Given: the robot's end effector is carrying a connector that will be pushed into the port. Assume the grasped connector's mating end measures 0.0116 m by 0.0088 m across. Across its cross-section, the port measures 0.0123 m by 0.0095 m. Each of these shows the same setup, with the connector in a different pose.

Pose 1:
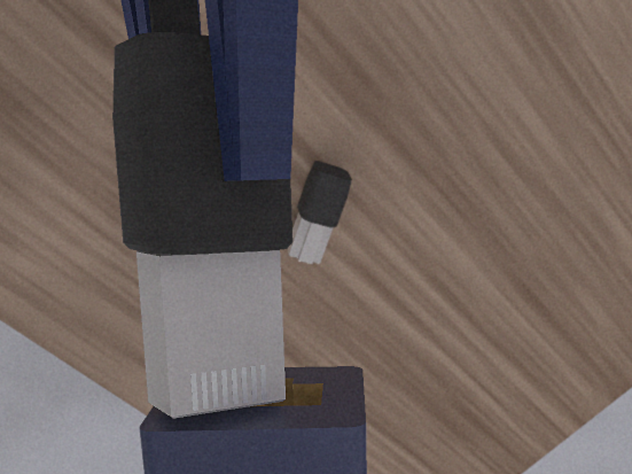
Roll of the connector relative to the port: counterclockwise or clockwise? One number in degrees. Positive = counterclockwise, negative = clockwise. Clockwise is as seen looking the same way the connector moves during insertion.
31
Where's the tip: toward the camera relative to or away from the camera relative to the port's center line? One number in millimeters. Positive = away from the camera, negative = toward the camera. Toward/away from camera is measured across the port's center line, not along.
-3
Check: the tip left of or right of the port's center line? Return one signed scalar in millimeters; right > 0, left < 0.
-4
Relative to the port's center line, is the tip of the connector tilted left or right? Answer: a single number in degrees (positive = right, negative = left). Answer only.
-1
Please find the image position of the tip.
[217, 403]
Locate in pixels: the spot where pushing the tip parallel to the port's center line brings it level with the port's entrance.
[218, 408]

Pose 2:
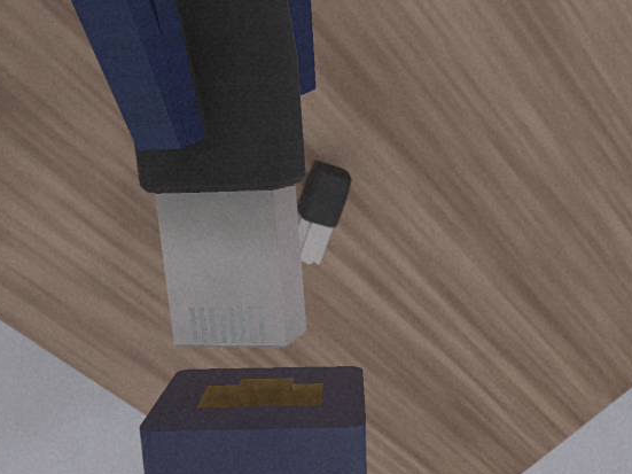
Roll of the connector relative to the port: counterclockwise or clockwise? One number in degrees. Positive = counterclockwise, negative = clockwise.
-14
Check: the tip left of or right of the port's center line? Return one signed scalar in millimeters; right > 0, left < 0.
-2
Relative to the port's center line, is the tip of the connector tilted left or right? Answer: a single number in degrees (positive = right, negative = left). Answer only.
2
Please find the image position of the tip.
[242, 339]
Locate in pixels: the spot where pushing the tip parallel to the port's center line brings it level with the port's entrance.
[245, 395]

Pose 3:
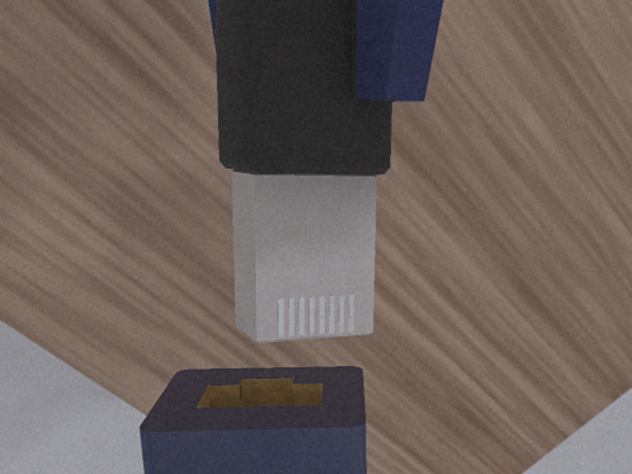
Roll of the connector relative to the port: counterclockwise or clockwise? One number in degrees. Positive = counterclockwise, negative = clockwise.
24
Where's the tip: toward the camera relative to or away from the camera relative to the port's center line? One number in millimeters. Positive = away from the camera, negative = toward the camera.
-4
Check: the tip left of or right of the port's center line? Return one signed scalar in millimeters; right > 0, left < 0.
4
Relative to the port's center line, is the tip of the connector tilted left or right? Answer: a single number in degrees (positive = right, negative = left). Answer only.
-2
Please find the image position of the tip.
[304, 331]
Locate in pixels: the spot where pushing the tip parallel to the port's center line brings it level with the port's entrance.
[307, 405]

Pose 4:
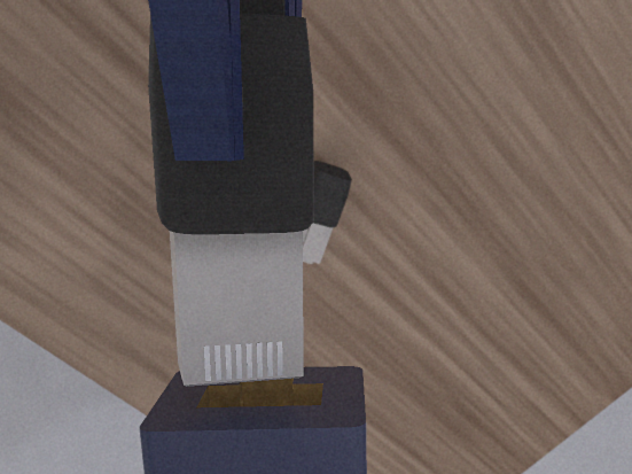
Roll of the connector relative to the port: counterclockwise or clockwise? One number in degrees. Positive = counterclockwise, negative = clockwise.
15
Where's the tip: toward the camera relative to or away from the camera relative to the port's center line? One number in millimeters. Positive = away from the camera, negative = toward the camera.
-1
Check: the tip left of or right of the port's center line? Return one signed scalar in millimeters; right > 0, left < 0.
-2
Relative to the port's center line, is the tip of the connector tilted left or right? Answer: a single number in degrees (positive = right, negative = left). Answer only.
-2
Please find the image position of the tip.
[239, 371]
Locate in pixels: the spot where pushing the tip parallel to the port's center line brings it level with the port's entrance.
[241, 399]

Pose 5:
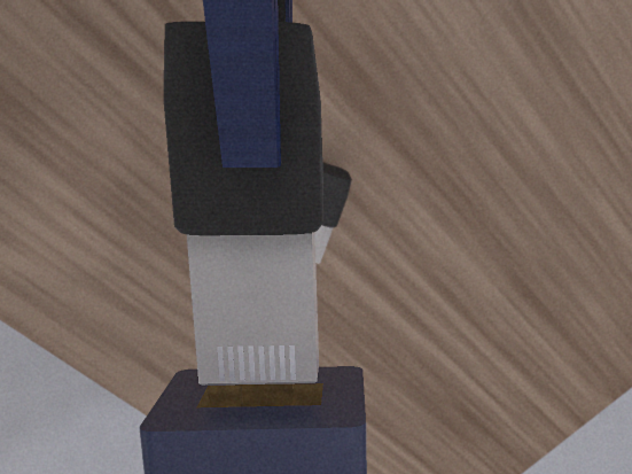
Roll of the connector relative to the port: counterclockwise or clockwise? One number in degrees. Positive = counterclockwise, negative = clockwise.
0
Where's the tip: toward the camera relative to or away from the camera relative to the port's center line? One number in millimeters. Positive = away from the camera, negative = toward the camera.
0
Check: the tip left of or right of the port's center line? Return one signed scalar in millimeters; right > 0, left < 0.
0
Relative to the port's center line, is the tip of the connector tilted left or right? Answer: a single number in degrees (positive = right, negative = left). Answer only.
0
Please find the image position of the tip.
[261, 375]
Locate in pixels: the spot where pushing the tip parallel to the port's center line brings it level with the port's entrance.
[262, 395]

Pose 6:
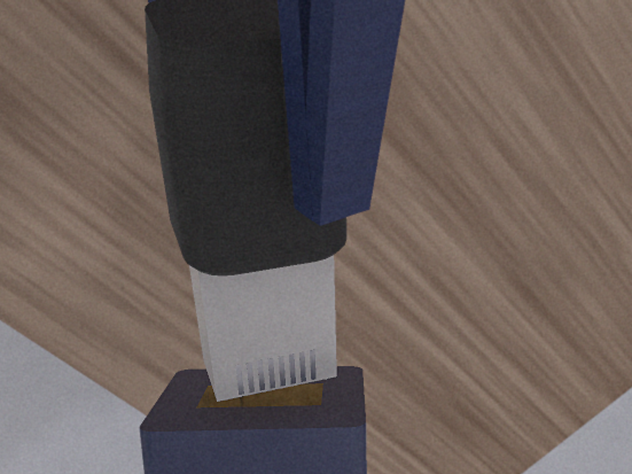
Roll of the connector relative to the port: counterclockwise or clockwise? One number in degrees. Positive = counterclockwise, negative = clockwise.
18
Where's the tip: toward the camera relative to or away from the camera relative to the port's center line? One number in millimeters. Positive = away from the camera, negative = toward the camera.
-4
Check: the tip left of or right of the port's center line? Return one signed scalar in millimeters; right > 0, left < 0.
1
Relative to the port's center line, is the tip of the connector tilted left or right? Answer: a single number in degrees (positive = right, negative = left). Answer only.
2
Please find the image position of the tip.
[269, 370]
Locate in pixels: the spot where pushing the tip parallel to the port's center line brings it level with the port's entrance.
[271, 407]

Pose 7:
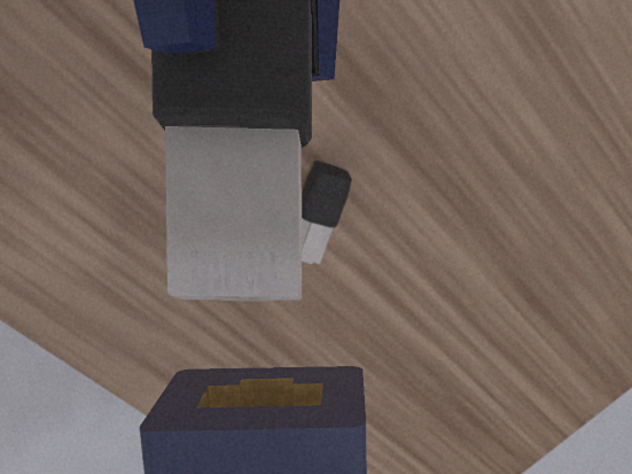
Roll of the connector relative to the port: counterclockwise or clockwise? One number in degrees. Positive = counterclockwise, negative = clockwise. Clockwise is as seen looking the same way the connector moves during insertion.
1
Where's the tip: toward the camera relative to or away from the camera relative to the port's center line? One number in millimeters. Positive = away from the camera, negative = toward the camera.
-5
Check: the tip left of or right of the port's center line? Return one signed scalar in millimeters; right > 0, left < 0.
-2
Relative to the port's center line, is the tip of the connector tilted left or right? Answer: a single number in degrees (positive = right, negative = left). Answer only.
-3
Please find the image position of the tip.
[237, 298]
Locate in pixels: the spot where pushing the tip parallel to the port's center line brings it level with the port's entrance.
[245, 411]
